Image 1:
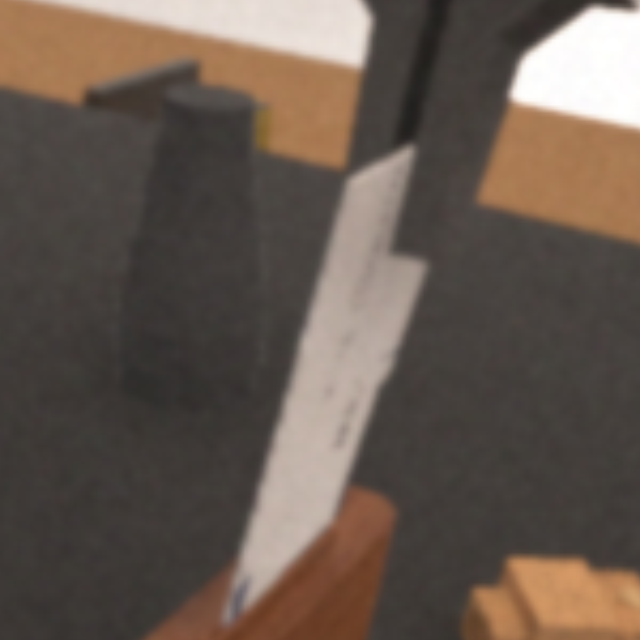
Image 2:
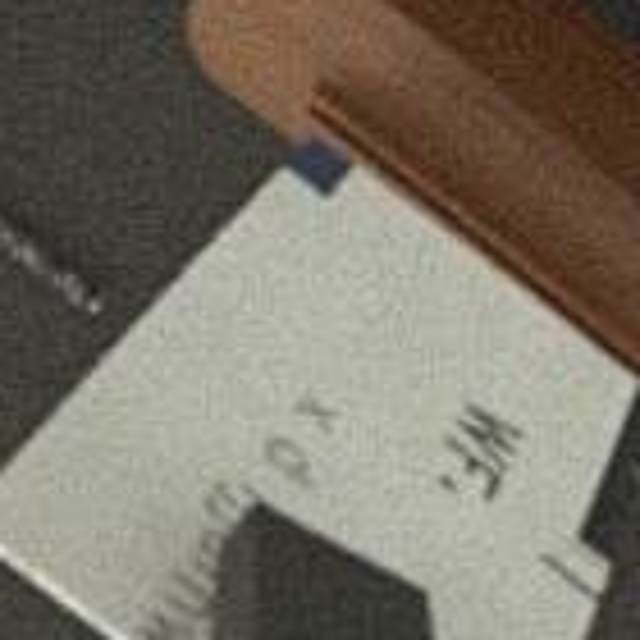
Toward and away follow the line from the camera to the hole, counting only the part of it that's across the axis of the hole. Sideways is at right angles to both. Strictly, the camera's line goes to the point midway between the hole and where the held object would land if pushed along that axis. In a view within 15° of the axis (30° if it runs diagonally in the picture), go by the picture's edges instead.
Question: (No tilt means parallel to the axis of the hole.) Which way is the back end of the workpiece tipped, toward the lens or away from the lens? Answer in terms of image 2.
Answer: Away from the lens

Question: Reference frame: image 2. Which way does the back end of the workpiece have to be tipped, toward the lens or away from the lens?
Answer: Toward the lens

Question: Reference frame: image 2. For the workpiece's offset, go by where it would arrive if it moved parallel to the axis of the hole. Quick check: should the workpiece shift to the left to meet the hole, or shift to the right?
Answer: It should shift to the left.

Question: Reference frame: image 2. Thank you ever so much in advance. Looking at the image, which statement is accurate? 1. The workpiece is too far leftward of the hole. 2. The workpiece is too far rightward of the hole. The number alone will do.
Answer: 2

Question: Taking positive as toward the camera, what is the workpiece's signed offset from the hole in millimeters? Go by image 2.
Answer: -1.4 mm
